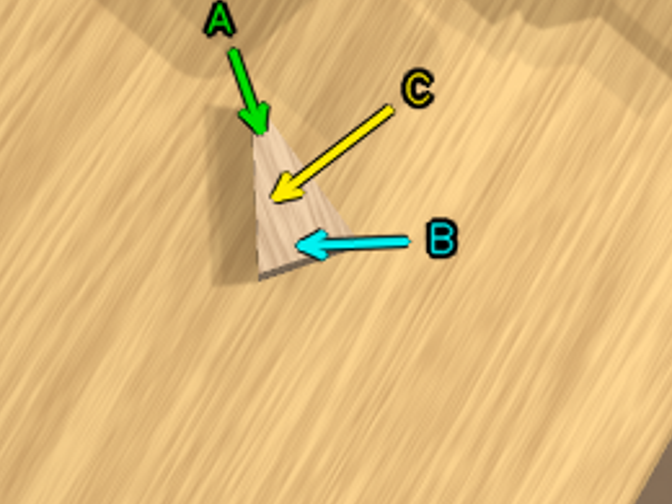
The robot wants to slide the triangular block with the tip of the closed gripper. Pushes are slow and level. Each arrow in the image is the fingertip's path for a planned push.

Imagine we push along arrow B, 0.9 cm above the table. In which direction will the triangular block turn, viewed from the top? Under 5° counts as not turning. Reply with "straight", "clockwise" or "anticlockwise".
clockwise
